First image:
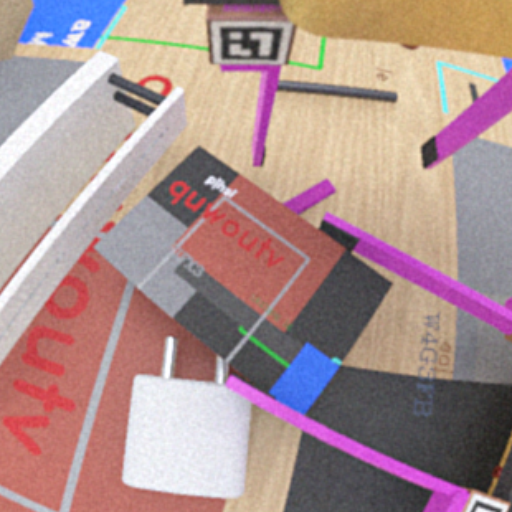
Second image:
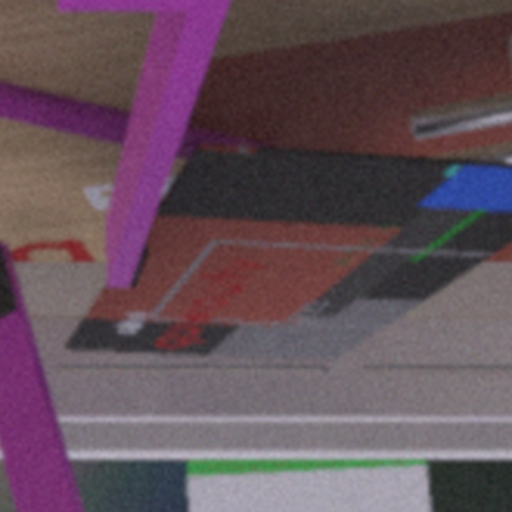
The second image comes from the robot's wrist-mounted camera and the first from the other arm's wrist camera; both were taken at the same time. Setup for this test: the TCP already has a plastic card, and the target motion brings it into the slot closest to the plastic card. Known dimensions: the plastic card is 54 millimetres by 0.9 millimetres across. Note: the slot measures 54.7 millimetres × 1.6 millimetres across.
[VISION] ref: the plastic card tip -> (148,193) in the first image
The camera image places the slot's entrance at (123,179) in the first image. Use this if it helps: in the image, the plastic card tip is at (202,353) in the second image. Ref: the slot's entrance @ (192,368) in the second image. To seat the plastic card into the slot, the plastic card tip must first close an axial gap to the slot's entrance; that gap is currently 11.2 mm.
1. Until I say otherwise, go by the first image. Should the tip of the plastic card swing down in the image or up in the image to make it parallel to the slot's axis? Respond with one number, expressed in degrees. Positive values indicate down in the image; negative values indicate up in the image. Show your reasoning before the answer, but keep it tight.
Tip at (148,193)
50 mm back along its center line: (261,281)
If it were straight, that would be at (273,264)
The difference has a component of 21.0 px down in the image
At about 3.12 px/mm, that's 21.0 / 3.12 = 6.7 mm
Its back end leans asin(6.7 / 50) = 8° that way, so its tip points up in the image
=> 8
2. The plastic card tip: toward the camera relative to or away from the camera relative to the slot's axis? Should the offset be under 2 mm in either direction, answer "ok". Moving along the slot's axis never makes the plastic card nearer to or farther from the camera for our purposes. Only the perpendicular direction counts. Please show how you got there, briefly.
The first image: tip at (148,193), slot at (123,179)
The second image: tip at (202,353), slot at (192,368)
Let g be the gap along the axis, d the offset away from the first image's camera, and s the offset downward in the first image
s ≈ 0.1 mm
In the first image it looks 10.0 mm out along the axis: 0.88 g + 0.47 d = 10.0
In the second image it looks -0.1 mm across the axis (right is positive): -0.82 d + 0.57 s = -0.1
Solving: g = 11.3 mm, d = 0.2 mm
=> ok
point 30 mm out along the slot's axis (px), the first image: (192,218)
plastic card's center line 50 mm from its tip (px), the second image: (300,261)
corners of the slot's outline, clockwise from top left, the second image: (61,364), (323,364), (323,372), (61,372)
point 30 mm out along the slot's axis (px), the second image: (219,327)
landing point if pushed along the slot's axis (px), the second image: (192,367)
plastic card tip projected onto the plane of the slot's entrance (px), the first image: (124,179)
